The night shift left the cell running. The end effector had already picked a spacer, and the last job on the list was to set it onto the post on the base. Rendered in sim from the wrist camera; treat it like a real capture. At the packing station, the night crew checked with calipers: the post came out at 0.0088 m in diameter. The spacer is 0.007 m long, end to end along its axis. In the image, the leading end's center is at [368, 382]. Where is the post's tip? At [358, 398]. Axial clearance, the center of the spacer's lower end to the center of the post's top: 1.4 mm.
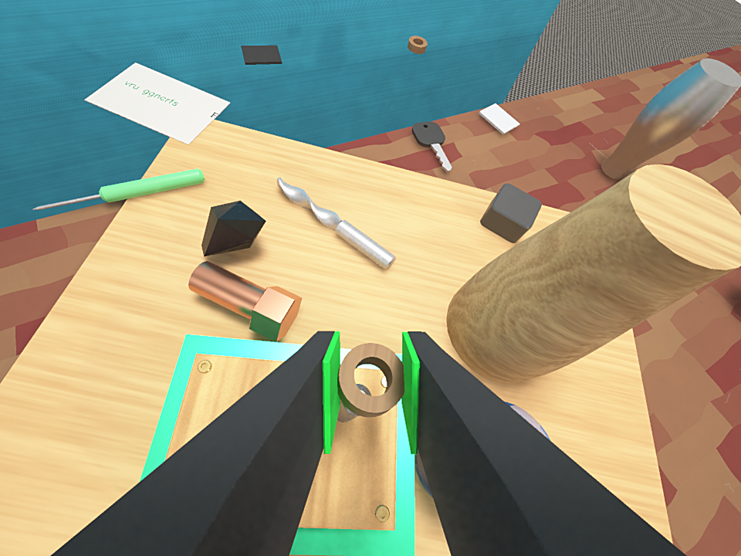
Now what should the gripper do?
Tilt the spacer's back end 4° to the left and 7° toward the bottom of the picture, pivoting on its leading end. Move the spacer 2.8 mm to the left and 4.2 mm toward the bottom of the picture. Then guide it straight on.

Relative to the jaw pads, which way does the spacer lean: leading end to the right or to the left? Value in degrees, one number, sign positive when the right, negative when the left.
-13
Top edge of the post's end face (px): [358, 389]
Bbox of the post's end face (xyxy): [349, 389, 366, 407]
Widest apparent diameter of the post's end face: 17 px
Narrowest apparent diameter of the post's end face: 16 px
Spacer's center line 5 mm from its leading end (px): [372, 377]
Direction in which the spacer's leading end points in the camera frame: [-0.22, 0.53, 0.82]
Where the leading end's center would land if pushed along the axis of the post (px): [367, 383]
